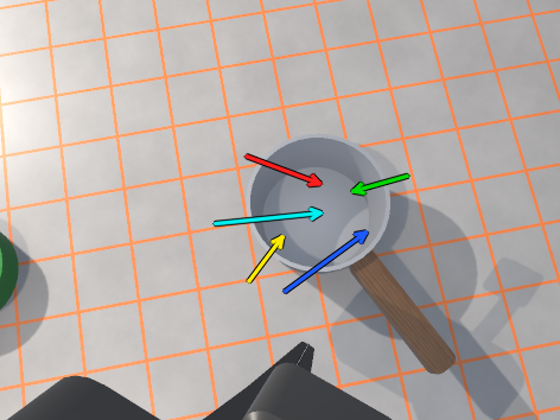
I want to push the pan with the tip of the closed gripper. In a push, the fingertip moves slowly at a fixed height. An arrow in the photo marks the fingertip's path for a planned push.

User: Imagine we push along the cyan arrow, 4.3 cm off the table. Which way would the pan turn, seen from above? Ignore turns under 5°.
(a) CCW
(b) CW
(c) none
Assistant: c
